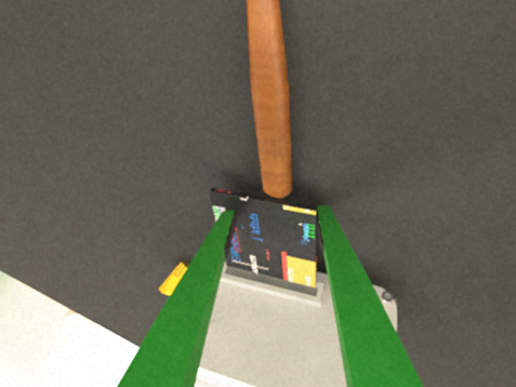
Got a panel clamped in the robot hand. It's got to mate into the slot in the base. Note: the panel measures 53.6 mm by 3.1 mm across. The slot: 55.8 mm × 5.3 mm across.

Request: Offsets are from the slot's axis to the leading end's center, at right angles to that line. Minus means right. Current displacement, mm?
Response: -1 mm
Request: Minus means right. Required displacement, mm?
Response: 1 mm
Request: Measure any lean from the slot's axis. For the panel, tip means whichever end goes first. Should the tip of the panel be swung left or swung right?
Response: It should be swung right.
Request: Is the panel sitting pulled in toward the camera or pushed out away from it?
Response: Pushed out away from the camera, 2 mm.
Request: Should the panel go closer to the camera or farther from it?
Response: Closer
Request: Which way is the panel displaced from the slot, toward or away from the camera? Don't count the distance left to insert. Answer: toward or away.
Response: away
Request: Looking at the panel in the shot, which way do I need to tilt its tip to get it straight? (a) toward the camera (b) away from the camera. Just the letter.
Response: b
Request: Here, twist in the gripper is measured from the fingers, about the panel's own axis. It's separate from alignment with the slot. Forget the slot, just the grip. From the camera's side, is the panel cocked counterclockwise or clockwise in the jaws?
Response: clockwise
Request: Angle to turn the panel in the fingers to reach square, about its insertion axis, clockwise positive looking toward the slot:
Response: -17.9°
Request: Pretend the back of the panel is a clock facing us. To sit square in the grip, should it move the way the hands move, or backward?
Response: It should move backward, 17.9°.
